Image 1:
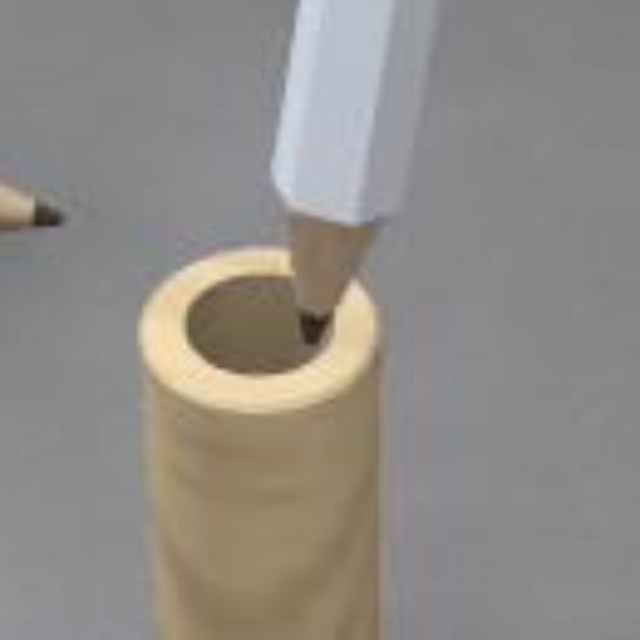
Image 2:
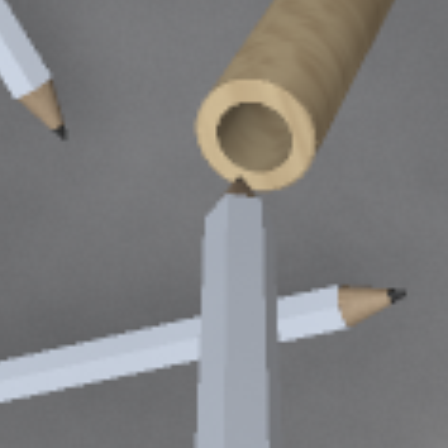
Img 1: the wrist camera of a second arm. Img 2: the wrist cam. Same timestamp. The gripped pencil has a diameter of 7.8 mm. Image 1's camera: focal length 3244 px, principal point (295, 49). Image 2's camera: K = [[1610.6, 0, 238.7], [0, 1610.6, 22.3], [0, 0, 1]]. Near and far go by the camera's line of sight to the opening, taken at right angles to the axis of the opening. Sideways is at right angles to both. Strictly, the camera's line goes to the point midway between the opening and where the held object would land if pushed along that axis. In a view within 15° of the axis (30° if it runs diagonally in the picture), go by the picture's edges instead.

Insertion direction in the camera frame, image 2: [0.27, -0.38, 0.88]
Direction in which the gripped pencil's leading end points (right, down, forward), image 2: [0.00, -0.39, 0.92]
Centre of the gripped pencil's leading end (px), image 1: (310, 343)
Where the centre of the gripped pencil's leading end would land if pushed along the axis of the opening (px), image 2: (243, 171)
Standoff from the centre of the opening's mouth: 2 mm
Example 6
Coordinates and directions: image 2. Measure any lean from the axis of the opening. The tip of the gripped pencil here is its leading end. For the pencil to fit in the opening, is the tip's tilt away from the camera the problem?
Yes
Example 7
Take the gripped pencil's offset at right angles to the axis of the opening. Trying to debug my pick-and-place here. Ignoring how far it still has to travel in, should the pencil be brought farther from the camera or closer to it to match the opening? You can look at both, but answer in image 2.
Closer
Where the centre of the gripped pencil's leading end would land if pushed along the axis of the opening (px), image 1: (310, 366)
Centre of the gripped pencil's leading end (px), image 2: (239, 178)
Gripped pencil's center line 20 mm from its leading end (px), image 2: (239, 270)
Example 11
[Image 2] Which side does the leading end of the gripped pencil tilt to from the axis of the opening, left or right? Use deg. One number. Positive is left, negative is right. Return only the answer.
+14.0
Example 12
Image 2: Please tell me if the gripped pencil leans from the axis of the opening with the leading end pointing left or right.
Left
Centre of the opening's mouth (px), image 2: (254, 137)
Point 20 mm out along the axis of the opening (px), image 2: (204, 221)
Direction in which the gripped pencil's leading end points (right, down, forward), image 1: [-0.15, 0.90, 0.42]
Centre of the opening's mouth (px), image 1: (260, 323)
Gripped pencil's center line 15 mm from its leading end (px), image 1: (349, 116)
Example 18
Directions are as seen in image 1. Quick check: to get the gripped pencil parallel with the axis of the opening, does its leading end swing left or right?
Right
